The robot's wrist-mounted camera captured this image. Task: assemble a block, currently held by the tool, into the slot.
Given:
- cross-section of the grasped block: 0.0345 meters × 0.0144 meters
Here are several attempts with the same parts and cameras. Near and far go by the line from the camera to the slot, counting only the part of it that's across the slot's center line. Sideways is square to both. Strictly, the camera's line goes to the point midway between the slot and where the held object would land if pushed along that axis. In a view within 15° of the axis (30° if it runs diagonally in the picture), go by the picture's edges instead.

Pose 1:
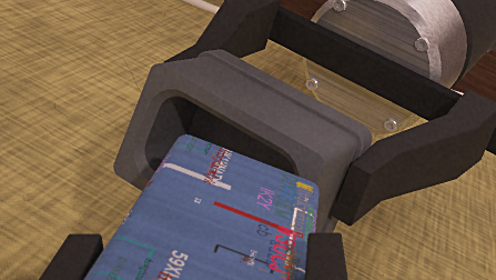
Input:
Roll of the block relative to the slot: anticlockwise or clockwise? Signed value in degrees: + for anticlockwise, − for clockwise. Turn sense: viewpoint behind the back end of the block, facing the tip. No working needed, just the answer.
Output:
1
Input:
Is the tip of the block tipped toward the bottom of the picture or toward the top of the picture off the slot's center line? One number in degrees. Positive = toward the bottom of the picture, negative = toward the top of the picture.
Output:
-17
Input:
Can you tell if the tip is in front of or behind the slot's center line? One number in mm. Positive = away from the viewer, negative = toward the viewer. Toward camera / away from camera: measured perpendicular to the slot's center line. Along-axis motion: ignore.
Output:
-10.7
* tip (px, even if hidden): [240, 185]
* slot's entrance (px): [212, 165]
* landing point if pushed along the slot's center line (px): [259, 176]
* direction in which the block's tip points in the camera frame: [0.01, -0.14, 0.99]

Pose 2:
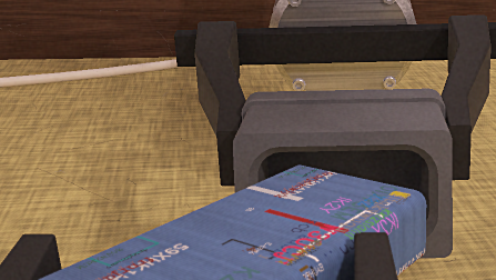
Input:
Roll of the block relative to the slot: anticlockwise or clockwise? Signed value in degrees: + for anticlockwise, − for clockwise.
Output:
-1
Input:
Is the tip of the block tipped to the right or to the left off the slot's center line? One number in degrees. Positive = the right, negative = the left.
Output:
32
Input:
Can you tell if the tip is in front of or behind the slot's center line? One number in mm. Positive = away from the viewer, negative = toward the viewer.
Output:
-3.0
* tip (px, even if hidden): [356, 208]
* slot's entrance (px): [343, 196]
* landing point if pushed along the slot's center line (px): [355, 184]
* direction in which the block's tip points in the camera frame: [0.54, -0.05, 0.84]

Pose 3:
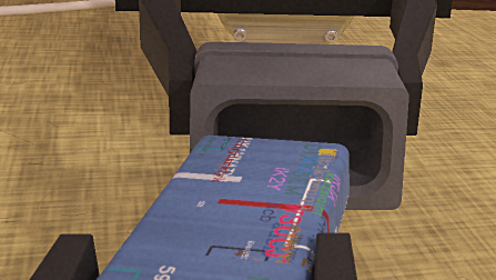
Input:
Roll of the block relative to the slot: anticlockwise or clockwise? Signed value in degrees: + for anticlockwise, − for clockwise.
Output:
3
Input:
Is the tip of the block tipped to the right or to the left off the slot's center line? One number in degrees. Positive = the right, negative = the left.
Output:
15
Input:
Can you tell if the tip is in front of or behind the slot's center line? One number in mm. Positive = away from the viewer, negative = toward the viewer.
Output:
-0.7
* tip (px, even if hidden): [274, 167]
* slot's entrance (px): [299, 149]
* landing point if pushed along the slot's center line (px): [273, 148]
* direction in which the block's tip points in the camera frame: [0.15, -0.26, 0.95]

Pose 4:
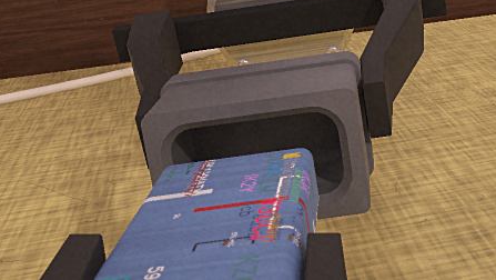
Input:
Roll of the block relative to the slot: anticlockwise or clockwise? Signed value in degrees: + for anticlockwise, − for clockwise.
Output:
0
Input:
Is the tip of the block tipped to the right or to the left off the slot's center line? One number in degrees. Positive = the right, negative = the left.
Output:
0
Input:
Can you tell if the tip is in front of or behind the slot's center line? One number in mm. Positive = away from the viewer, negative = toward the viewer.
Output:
1.6
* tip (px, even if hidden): [241, 186]
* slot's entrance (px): [256, 164]
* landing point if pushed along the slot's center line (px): [247, 168]
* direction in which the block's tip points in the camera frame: [0.01, -0.14, 0.99]

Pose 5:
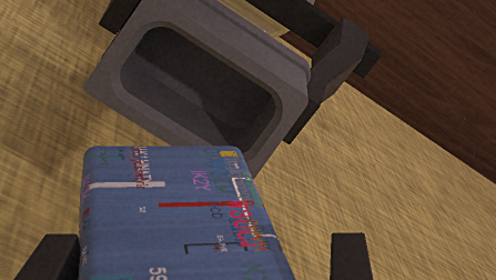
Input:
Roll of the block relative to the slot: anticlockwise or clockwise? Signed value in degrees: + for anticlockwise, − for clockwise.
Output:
27
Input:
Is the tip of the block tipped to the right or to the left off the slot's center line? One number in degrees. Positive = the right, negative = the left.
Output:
-14
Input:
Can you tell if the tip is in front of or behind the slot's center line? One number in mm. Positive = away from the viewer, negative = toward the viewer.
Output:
9.0
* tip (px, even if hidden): [163, 175]
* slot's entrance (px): [197, 94]
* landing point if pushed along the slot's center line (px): [182, 123]
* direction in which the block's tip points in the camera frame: [-0.32, -0.22, 0.92]

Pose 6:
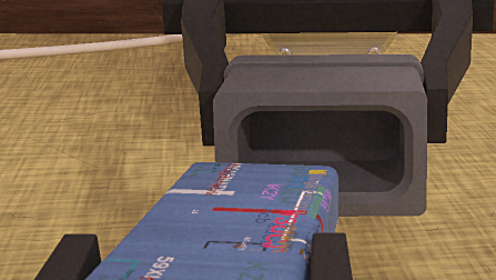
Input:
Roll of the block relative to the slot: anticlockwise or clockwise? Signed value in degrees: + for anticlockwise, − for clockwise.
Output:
0
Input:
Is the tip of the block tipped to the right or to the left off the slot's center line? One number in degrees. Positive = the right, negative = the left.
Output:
6
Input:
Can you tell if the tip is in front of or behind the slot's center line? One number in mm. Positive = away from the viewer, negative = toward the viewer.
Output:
6.6
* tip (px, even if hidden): [263, 194]
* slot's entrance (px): [320, 155]
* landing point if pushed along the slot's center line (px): [269, 171]
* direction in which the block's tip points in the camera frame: [0.11, -0.09, 0.99]
